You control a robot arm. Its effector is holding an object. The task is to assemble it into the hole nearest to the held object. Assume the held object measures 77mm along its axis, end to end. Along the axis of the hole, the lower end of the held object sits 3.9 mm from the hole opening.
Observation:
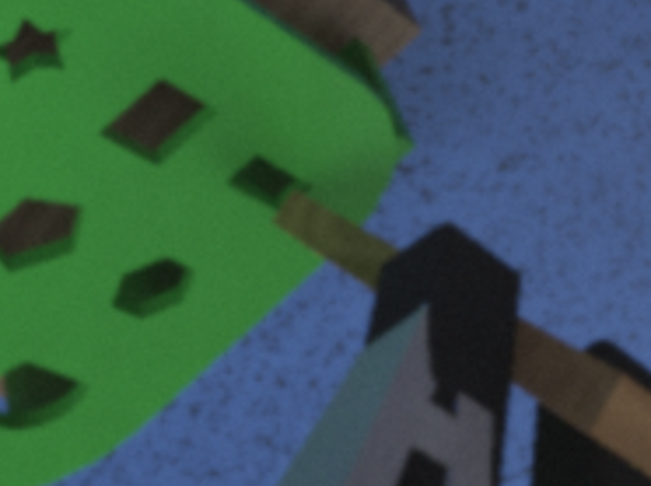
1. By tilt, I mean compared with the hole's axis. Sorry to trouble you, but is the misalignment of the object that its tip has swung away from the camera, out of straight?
Yes
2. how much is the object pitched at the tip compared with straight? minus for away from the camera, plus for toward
-32°
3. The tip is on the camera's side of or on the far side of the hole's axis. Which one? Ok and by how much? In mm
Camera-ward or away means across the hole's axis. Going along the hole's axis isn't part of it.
far side, 5.2 mm
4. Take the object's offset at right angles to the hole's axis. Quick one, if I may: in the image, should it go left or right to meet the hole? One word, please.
left
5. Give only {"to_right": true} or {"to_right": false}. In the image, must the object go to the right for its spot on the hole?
{"to_right": false}
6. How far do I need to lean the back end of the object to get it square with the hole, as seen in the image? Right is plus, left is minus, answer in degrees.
-12°
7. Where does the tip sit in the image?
(311, 225)
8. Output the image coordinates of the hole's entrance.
(269, 185)
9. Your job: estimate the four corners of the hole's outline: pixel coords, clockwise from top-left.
(226, 183), (257, 156), (309, 186), (280, 212)
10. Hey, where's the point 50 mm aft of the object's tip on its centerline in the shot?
(488, 334)
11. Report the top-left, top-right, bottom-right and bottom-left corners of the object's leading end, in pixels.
(293, 189), (350, 230), (328, 262), (270, 221)
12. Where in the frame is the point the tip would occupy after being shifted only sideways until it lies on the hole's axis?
(276, 208)
